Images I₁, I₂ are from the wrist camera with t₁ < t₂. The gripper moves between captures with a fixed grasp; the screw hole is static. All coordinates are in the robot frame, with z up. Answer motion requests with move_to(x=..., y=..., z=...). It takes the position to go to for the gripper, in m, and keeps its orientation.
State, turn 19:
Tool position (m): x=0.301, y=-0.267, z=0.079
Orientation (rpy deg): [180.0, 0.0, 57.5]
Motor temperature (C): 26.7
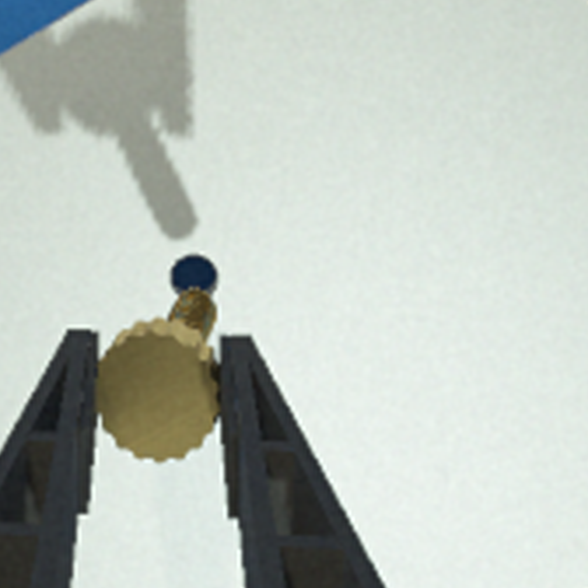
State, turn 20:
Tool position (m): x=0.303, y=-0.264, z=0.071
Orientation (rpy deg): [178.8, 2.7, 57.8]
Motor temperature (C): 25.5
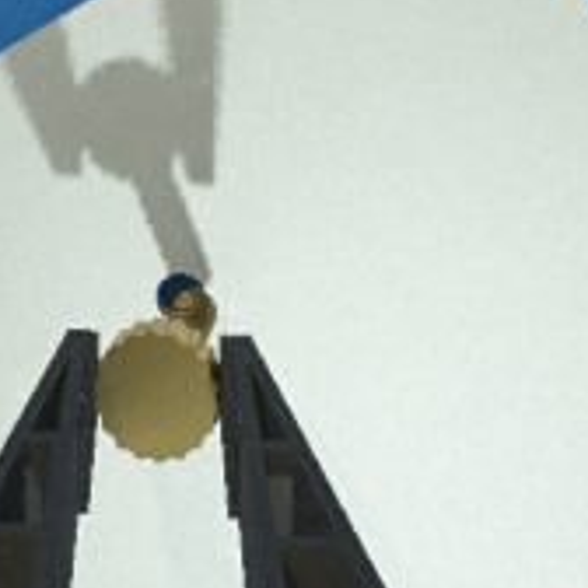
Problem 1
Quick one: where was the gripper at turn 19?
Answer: x=0.301, y=-0.267, z=0.079
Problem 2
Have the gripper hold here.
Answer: move_to(x=0.303, y=-0.264, z=0.071)
